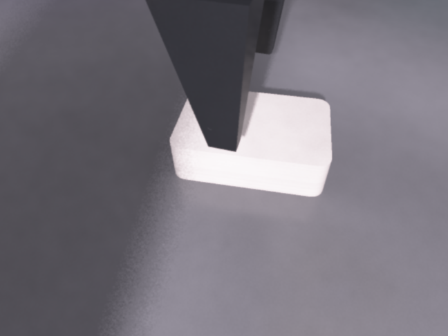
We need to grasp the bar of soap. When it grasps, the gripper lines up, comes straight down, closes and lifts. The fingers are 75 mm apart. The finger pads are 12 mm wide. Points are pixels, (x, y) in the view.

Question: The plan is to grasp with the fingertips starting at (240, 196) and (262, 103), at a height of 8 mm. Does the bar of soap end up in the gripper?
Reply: Yes
